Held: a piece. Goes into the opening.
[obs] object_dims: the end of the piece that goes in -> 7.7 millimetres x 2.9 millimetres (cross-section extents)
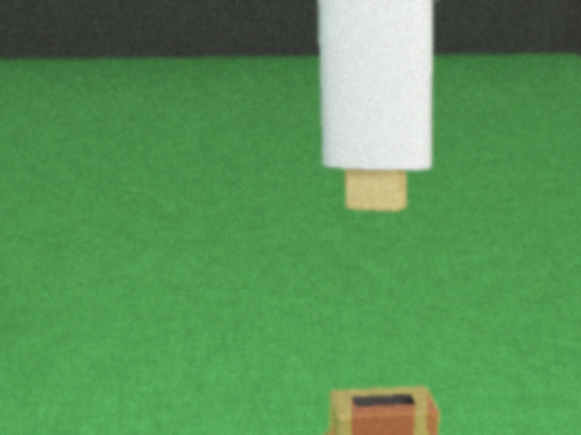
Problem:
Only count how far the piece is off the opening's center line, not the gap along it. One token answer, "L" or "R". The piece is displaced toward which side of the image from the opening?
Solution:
L

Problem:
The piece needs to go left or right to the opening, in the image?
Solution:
Right

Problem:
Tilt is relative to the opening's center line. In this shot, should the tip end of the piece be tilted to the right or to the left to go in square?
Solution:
It should be tilted to the left.

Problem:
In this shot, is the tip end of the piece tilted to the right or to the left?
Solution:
It's tilted to the right.

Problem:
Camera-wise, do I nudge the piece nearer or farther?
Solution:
nearer

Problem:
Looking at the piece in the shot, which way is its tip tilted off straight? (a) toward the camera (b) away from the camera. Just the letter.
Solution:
a

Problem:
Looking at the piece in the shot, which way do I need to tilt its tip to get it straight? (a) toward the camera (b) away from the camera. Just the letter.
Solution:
b
